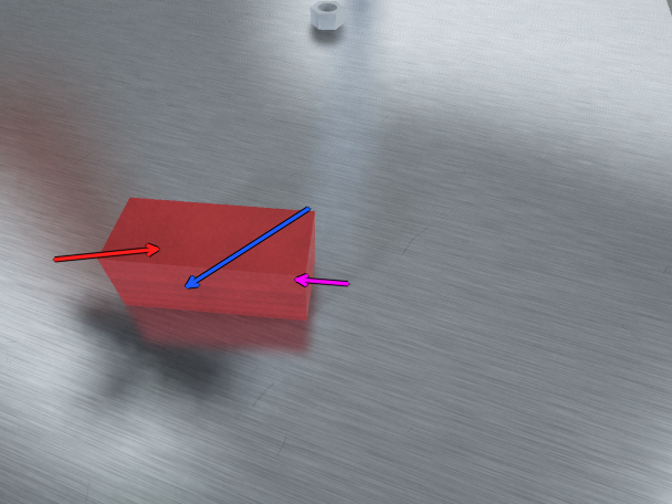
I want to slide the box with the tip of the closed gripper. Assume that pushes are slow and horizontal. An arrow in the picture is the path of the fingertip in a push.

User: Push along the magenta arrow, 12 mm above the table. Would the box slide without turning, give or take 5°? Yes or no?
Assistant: Yes
